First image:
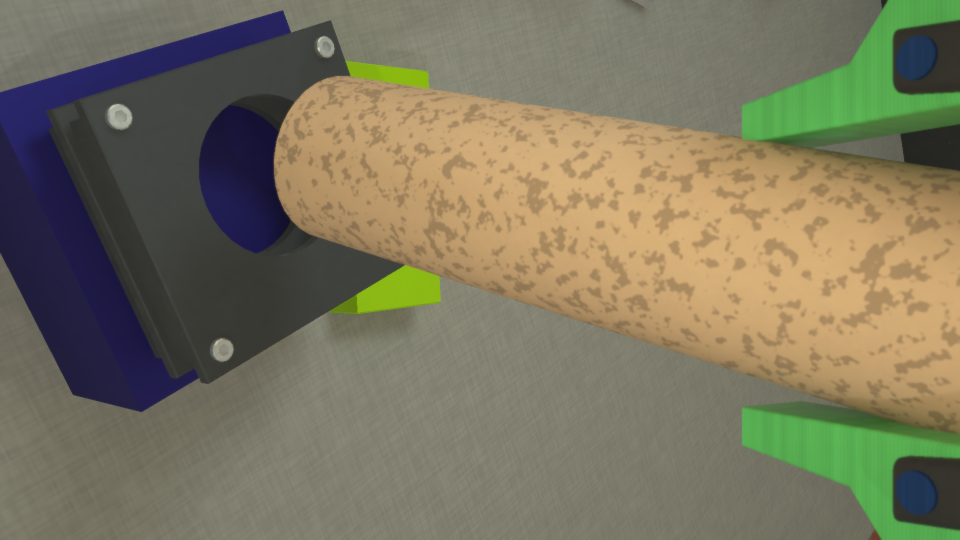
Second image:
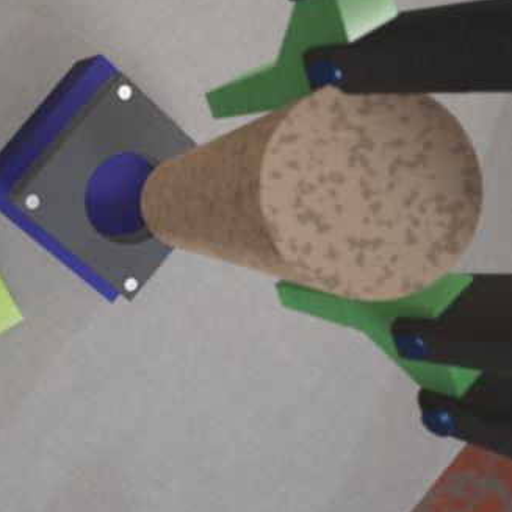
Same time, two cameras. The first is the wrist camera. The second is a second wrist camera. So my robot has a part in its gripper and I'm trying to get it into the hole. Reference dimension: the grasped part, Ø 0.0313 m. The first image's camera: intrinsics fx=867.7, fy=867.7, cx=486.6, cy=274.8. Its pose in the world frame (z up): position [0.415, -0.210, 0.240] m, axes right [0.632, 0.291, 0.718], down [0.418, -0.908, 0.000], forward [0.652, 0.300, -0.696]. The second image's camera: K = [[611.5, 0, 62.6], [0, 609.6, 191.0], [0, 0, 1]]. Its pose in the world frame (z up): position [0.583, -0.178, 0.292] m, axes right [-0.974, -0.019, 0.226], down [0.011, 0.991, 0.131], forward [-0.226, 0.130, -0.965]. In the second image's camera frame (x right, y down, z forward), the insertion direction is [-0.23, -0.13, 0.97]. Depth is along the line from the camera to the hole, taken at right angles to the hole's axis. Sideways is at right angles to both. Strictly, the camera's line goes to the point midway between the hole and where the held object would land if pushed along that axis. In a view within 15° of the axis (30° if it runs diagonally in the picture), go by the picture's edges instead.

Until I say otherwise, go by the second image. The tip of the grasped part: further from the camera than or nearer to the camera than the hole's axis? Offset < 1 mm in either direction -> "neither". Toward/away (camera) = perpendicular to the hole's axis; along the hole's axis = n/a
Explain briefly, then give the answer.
The second image: tip at (187, 202), hole at (130, 198)
The first image: tip at (339, 158), hole at (274, 175)
Let g be the gap along the axis, d the offset away from the second image's camera, and s the offset downward in the second image
s ≈ -6.1 mm
In the second image it looks 18.0 mm out along the axis: 0.36 g + 0.93 d + 0.03 s = 18.0
In the first image it looks 12.6 mm out along the axis: 0.54 g - 0.46 d + 0.71 s = 12.6
Solving: g = 36.1 mm, d = 5.6 mm
So: further
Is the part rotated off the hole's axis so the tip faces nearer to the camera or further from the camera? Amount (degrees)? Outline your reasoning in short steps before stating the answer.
If it were straight, the part would be seen about 26° from end-on
It's seen about 12° from end-on
Its tail end leans 26 - 12 = 14° nearer to the camera, so its tip points further from the camera
So: 14° further
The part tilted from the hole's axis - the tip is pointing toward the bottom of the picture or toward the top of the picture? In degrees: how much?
4° down
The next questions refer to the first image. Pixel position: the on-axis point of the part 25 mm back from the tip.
(436, 181)
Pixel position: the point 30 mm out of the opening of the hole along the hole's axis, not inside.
(354, 163)
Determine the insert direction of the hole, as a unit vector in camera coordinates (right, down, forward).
[-0.72, 0.00, 0.70]
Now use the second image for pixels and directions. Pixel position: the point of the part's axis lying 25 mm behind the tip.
(205, 201)
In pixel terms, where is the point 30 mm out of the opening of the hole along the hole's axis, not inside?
(159, 210)
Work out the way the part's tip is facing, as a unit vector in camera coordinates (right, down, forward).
[-0.01, 0.03, 1.00]
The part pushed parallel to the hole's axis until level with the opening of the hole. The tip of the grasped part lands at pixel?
(148, 188)
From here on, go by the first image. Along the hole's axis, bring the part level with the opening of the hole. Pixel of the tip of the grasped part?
(241, 173)
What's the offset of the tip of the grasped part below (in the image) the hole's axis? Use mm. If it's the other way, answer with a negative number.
-1.4
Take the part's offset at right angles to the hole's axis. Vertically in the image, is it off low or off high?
High
